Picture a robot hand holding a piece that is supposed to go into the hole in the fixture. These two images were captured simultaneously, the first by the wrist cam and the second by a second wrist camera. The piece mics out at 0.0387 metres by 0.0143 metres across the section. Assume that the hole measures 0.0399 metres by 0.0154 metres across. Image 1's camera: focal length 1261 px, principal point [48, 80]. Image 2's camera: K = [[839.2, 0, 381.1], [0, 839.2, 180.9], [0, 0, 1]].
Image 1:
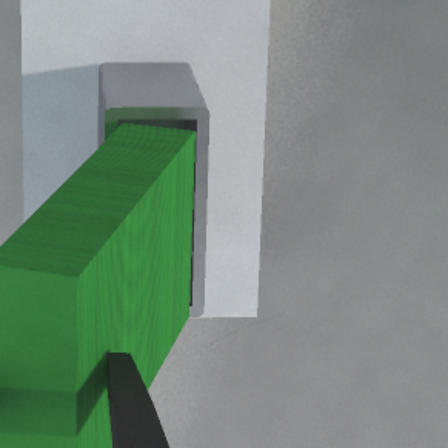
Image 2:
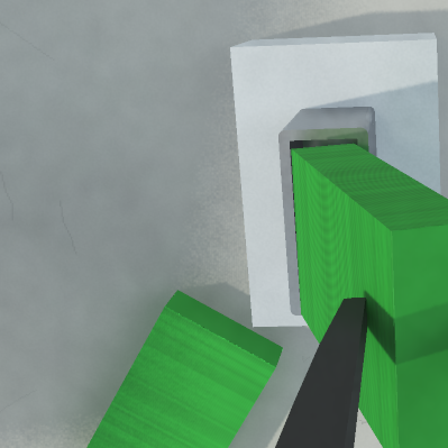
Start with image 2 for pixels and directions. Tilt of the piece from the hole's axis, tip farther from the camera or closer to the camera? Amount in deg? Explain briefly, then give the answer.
Tip at [326, 229]
50 mm back along its center line: [397, 304]
If it were straight, that would be at [297, 313]
The difference has a component of 35.2 px closer to the camera
At about 5.49 px/mm, that's 35.2 / 5.49 = 6.4 mm
Its back end leans asin(6.4 / 50) = 7° that way, so its tip points farther from the camera
Answer: farther, 7 deg

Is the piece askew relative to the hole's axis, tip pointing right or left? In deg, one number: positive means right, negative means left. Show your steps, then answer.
Tip at [326, 229]
50 mm back along its center line: [397, 304]
If it were straight, that would be at [297, 313]
The difference has a component of 92.2 px right
At about 5.84 px/mm, that's 92.2 / 5.84 = 15.8 mm
Its back end leans asin(15.8 / 50) = 18° that way, so its tip points left
Answer: -18

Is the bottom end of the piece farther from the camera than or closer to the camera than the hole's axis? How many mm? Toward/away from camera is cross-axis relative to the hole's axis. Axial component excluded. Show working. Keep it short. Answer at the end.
Image 2: tip at [326, 229], hole at [328, 224]
Image 1: tip at [156, 220], hole at [155, 214]
Let g be the gap along the axis, d the offset away from image 2's camera, and s the offset to the right in image 2
s ≈ 0.2 mm
In image 2 it looks 1.2 mm out along the axis: 0.29 g + 0.96 d = 1.2
In image 1 it looks 1.2 mm out along the axis: 0.38 g - 0.76 d - 0.52 s = 1.2
Solving: g = 3.7 mm, d = 0.1 mm
Answer: farther, 0.1 mm

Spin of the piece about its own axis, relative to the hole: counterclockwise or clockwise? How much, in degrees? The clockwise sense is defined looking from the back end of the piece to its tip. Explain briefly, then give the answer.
Across its tip, its midline runs from [296, 233] to [357, 226]
Matched to the hole, that would run from [296, 233] to [357, 225]
So it's rolled about 0°
Answer: 0 deg
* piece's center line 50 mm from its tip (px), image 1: [74, 332]
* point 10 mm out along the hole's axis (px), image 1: [159, 234]
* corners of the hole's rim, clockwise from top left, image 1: [117, 119], [197, 119], [192, 306], [116, 306]
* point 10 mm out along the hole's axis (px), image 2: [323, 236]
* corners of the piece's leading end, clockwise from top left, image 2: [291, 148], [353, 143], [360, 305], [300, 313]
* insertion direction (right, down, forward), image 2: [0.04, -0.23, 0.97]
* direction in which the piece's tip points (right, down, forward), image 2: [-0.30, -0.20, 0.93]
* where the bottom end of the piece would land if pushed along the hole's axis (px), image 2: [328, 225]
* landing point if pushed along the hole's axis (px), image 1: [155, 213]
